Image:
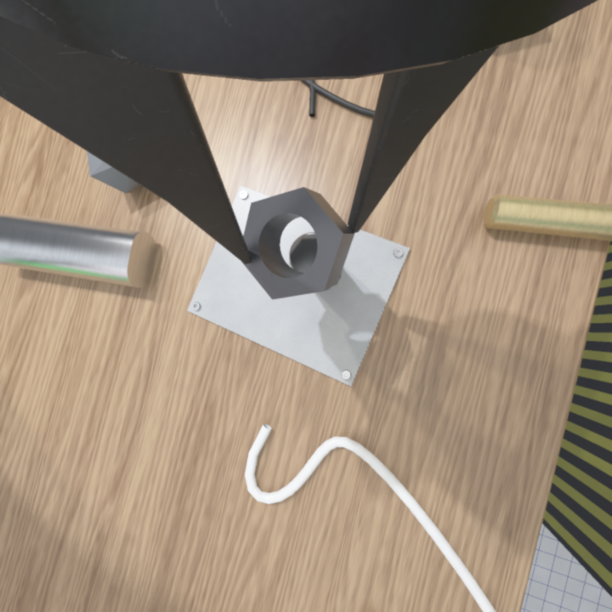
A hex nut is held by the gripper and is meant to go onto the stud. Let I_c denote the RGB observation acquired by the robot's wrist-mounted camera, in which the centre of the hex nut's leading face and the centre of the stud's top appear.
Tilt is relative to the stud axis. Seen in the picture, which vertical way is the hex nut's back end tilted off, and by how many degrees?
Down, 15°

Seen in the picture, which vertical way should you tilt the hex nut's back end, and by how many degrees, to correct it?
Up, 15°

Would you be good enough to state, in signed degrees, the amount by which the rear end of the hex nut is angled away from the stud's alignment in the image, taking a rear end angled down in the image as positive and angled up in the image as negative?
+15°

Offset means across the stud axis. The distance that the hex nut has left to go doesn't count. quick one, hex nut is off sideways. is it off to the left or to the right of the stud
to the left

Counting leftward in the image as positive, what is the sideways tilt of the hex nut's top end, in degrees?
11°

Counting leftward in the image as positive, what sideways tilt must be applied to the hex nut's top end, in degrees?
-11°

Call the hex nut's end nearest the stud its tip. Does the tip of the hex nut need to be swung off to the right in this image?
No.

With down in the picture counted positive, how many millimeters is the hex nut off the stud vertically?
-1 mm
